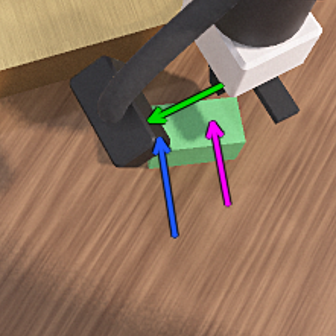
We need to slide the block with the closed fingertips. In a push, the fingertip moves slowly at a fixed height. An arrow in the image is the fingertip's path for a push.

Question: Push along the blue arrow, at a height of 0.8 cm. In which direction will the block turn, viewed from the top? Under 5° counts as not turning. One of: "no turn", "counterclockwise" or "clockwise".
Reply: clockwise

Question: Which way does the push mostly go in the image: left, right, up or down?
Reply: up

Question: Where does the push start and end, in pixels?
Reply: From (174, 235) to (159, 139)
